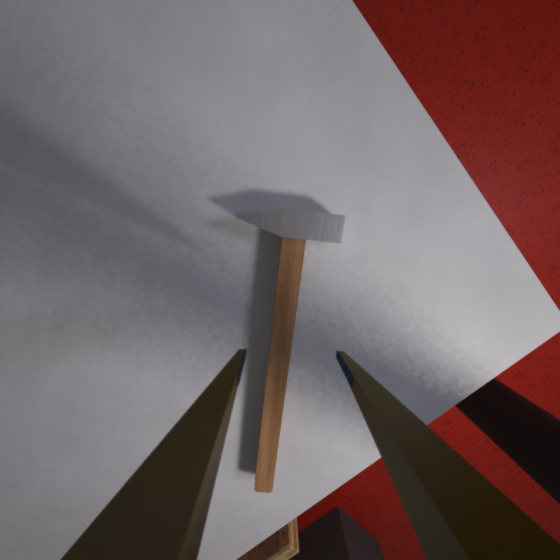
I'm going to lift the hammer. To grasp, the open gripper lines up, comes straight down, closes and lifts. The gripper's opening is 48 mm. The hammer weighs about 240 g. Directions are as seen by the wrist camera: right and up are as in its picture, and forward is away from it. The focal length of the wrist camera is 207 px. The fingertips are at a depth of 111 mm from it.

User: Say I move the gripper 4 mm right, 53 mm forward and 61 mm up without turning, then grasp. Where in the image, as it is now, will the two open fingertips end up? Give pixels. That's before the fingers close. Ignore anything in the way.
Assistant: (263, 251) and (323, 253)

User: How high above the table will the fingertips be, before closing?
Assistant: 10 mm

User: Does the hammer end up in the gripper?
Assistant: Yes
